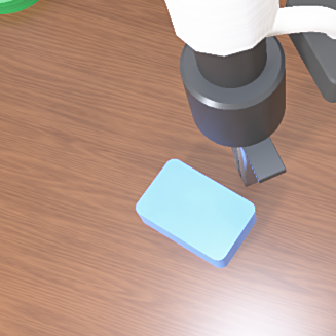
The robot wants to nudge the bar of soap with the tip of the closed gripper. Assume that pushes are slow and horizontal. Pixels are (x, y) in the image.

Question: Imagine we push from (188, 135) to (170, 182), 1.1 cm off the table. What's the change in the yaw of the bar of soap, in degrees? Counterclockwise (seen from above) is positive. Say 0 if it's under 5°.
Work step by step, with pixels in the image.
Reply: In the image, it goes mostly down.
The center of mass is at (197, 213).
The push's line passes left of the center of mass.
Pushing down, left of the center of mass, turns it counterclockwise.
Answer: 23
